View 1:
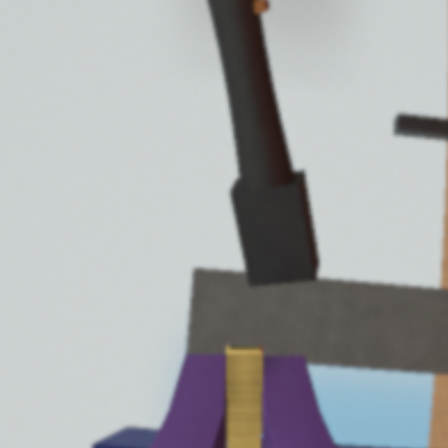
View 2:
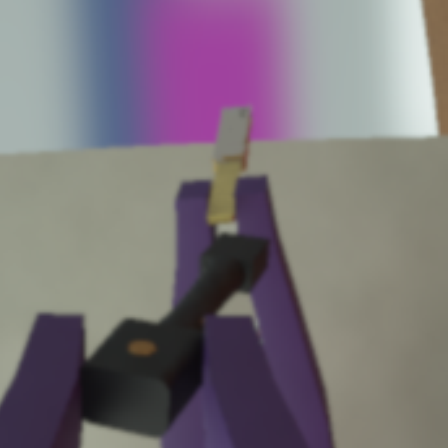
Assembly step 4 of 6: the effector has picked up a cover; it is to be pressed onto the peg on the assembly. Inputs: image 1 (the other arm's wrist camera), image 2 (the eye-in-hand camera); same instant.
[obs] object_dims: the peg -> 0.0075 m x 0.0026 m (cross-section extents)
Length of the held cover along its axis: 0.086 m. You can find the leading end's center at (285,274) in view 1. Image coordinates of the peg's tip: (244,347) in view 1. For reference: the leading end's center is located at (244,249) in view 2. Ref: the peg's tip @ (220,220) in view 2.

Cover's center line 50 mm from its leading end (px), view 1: (235,11)
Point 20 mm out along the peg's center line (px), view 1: (245,265)
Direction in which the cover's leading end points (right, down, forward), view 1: [0.18, 0.88, 0.45]
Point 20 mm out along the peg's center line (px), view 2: (215,252)
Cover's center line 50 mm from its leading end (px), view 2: (185,324)
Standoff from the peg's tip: 18 mm
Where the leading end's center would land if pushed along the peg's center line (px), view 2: (247,220)
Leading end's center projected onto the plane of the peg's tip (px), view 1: (281,349)

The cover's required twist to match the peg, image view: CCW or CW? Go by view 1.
CCW

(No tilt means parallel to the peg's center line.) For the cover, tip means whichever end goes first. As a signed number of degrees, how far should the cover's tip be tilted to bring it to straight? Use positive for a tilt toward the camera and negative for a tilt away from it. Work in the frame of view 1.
-8°

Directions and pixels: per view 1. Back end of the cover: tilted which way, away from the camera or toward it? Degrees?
Away from the camera, 8°

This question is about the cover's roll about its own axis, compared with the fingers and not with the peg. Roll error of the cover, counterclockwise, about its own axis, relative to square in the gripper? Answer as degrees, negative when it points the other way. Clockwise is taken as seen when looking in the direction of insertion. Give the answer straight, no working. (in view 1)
-1

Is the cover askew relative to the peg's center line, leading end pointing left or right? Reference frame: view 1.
Right

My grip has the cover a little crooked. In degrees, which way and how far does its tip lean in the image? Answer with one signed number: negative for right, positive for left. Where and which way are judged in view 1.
-11°

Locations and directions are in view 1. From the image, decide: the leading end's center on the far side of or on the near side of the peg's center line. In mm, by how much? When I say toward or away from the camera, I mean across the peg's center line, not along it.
0 mm
